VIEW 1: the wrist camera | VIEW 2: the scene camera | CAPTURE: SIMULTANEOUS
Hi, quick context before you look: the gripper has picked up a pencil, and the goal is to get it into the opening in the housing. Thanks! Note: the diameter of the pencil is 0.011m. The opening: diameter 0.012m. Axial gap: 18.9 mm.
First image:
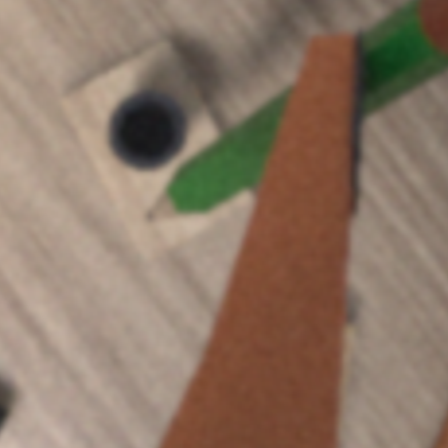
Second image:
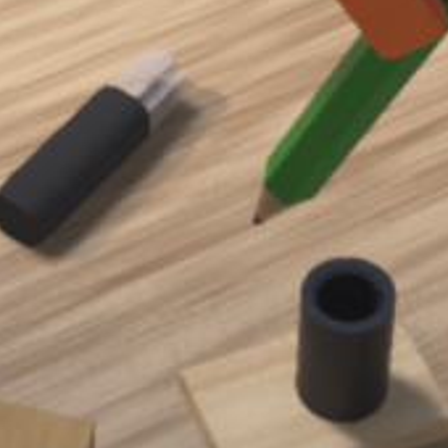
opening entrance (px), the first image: (147, 130)
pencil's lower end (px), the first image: (148, 218)
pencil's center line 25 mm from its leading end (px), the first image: (191, 190)
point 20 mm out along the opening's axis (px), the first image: (147, 130)
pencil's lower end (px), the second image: (255, 223)
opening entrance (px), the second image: (348, 293)
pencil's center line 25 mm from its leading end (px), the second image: (290, 178)
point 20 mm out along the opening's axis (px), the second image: (353, 225)
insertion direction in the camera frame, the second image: [-0.03, 0.74, 0.67]
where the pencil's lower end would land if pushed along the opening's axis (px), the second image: (253, 287)
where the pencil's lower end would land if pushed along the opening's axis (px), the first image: (148, 212)

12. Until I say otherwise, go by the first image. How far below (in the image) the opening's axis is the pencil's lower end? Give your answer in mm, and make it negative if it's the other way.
18.3

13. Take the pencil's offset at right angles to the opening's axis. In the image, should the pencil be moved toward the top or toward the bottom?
Top

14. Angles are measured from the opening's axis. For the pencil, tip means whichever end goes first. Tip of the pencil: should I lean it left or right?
Right.

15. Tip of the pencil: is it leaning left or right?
Left.

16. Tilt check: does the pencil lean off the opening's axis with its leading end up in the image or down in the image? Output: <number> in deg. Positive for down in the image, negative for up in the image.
16

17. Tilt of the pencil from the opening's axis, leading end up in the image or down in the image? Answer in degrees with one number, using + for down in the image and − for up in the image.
16

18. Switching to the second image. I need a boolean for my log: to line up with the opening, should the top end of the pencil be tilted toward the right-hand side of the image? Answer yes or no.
no

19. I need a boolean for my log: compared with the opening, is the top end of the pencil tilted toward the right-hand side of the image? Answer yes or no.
yes
